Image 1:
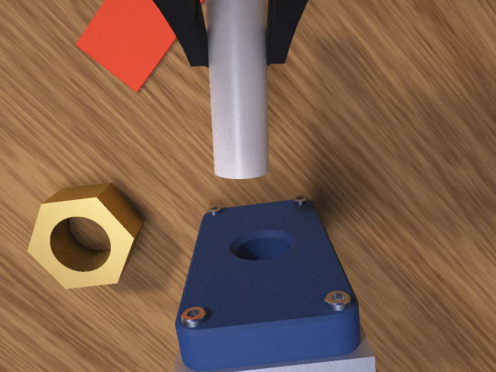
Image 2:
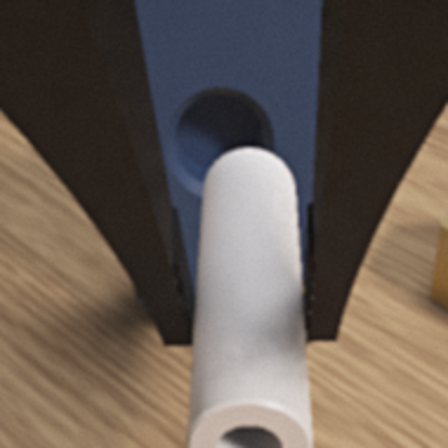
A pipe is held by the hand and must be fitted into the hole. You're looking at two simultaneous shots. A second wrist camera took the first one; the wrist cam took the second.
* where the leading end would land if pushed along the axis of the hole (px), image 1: (252, 249)
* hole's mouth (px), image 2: (220, 146)
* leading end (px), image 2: (249, 195)
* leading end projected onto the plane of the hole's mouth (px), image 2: (236, 129)
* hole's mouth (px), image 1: (262, 244)
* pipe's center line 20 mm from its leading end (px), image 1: (239, 108)
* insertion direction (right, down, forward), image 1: [0.13, 0.95, 0.30]
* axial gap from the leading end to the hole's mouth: 27.9 mm
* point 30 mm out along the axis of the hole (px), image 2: (232, 220)
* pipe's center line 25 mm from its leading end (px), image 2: (249, 271)
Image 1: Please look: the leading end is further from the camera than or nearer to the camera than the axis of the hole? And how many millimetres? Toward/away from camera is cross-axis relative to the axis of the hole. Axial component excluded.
3.2 mm nearer
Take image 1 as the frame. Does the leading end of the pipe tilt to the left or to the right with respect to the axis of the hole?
left
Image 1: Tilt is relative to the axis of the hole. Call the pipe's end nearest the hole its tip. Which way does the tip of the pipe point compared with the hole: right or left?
Left
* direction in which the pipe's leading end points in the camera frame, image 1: [0.03, 0.95, 0.30]
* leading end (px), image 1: (241, 171)
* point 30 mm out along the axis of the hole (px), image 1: (251, 161)
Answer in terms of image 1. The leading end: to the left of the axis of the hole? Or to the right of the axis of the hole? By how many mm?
3.7 mm left
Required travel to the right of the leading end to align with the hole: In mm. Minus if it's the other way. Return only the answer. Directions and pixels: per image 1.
3.7
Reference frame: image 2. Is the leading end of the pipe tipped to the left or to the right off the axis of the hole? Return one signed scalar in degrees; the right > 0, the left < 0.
6
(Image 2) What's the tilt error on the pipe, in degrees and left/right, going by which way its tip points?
6° right
